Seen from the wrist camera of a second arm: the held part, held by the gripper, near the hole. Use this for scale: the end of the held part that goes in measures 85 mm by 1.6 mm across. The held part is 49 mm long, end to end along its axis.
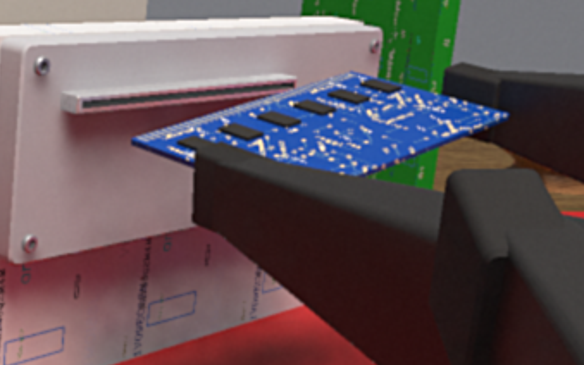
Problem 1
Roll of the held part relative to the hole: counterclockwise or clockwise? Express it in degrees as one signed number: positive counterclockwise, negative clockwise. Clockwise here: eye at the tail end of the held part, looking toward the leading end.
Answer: +8
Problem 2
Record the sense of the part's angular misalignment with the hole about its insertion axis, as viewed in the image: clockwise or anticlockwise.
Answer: anticlockwise
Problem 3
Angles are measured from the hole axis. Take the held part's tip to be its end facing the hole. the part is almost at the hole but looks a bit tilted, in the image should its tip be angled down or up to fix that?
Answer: its tip should be angled down.
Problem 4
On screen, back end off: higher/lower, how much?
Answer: Lower, 3°
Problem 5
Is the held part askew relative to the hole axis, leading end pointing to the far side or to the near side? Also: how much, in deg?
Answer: far side, 1°
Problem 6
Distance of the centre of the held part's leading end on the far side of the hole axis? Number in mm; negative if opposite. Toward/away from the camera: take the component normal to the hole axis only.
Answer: +1.4
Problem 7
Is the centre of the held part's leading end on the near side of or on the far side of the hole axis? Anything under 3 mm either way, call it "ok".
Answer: ok
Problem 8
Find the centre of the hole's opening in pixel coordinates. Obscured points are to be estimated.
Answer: (198, 94)
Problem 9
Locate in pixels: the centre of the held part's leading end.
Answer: (250, 104)
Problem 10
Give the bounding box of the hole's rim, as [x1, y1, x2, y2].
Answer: [86, 82, 291, 108]
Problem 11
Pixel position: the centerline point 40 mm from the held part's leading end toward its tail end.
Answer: (380, 145)
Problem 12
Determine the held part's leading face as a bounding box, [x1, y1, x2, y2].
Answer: [136, 72, 347, 143]
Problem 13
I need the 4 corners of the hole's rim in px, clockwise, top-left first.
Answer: (87, 100), (291, 82), (290, 88), (86, 108)
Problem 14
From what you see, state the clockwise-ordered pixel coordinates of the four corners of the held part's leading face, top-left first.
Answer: (136, 136), (347, 72), (346, 77), (136, 143)
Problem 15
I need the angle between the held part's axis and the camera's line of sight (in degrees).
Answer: 52°
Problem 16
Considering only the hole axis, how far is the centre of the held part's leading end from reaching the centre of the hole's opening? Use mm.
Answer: 16.3 mm
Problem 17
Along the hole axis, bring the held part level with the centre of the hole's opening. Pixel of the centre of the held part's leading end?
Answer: (201, 93)
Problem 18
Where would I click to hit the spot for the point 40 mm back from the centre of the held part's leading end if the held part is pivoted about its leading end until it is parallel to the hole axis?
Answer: (384, 135)
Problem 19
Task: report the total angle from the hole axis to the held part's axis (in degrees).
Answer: 4°
